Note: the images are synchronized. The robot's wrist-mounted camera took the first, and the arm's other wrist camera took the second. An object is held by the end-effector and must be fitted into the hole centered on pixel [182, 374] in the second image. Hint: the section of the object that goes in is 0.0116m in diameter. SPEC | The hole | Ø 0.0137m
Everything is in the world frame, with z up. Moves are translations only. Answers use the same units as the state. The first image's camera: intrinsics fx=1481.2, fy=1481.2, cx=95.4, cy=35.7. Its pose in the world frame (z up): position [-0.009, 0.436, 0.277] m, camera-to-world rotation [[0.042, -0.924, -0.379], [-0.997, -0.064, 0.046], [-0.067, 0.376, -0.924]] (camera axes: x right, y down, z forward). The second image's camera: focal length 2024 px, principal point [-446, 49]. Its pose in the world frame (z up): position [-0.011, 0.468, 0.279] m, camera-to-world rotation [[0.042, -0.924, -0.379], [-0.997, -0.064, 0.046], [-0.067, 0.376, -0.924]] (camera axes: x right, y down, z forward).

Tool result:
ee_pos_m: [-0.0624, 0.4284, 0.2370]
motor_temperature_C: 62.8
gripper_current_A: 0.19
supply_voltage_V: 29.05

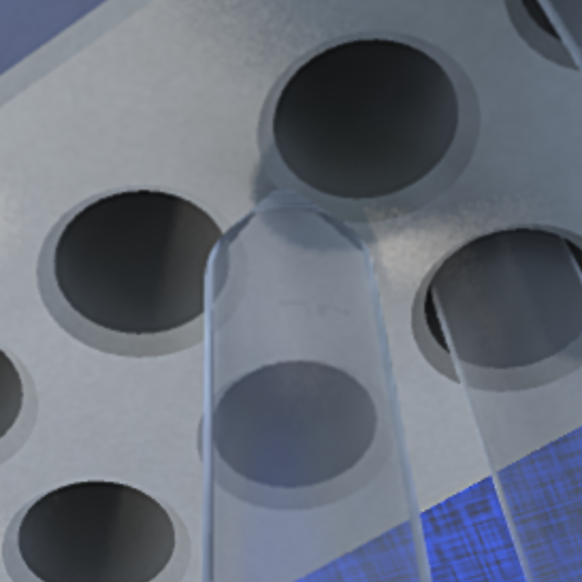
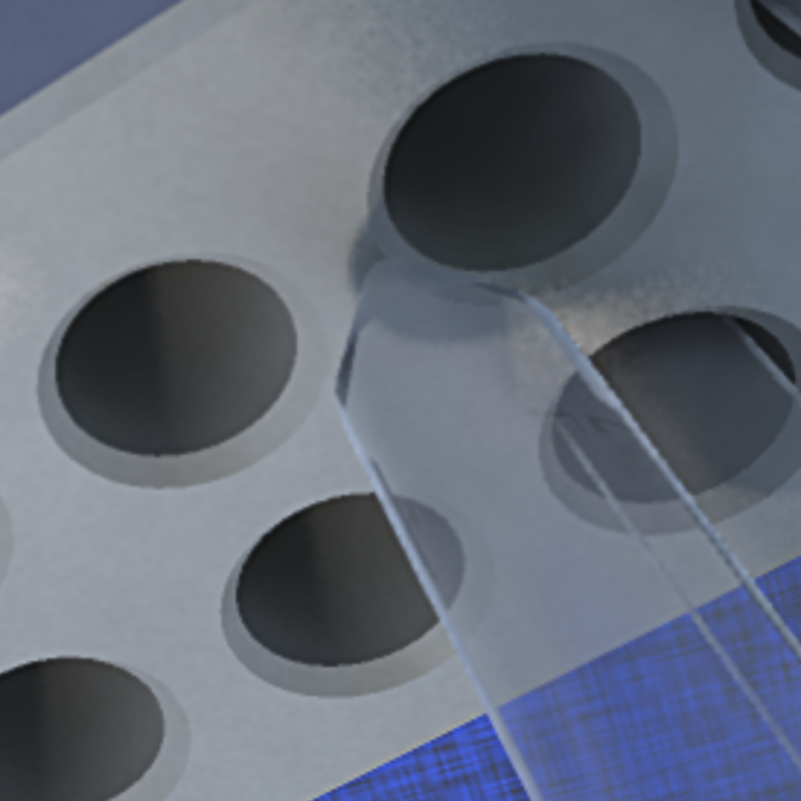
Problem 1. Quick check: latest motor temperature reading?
62.8 C

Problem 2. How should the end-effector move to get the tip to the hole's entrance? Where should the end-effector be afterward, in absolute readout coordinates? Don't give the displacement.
[-0.0693, 0.4386, 0.2368]
